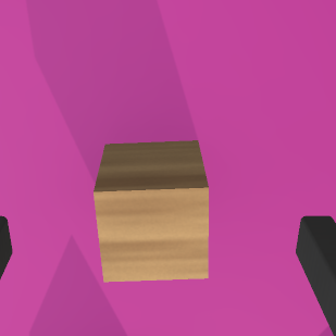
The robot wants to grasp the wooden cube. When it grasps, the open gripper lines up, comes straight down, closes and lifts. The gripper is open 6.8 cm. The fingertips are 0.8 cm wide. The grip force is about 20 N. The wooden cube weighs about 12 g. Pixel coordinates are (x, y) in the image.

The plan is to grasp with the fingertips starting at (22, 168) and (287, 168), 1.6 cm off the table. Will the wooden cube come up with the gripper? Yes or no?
Yes
